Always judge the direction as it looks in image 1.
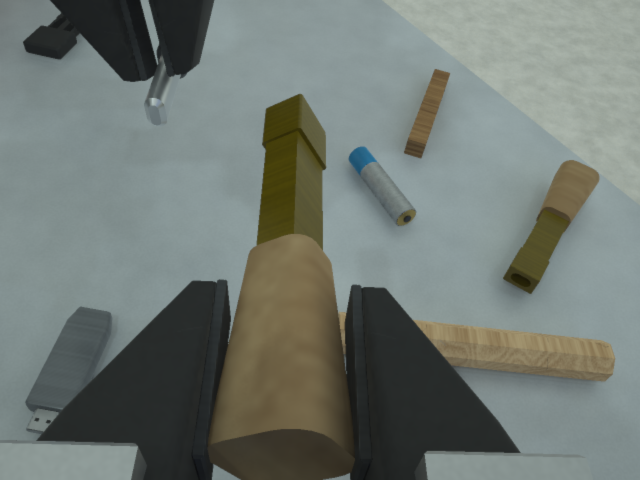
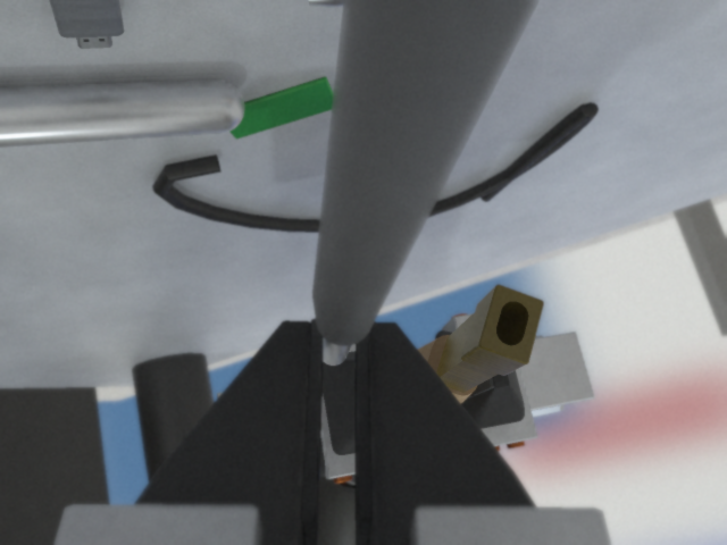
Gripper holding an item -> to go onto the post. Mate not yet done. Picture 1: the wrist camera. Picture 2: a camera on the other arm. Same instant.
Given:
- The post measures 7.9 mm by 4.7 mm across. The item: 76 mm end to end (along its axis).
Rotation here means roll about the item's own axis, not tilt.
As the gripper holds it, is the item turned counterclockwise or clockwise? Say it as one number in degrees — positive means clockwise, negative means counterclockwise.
-30

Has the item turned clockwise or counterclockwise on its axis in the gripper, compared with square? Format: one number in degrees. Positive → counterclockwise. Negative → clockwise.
30
